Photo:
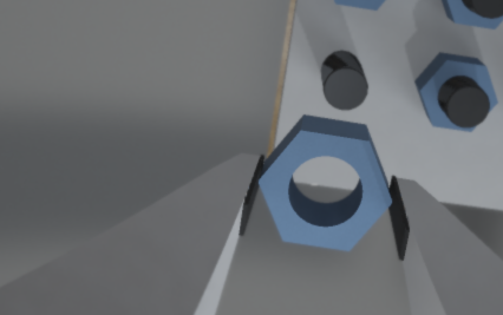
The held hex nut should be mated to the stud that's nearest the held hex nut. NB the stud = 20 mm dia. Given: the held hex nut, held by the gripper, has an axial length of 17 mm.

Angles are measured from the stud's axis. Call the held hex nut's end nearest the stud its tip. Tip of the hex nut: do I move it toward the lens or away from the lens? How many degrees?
Toward the lens, 3.7°

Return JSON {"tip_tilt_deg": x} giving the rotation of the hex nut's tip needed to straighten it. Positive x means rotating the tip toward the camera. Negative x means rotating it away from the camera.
{"tip_tilt_deg": 3.7}

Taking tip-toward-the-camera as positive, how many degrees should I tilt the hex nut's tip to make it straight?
3.7 degrees

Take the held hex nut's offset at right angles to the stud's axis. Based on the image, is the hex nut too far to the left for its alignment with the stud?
Yes
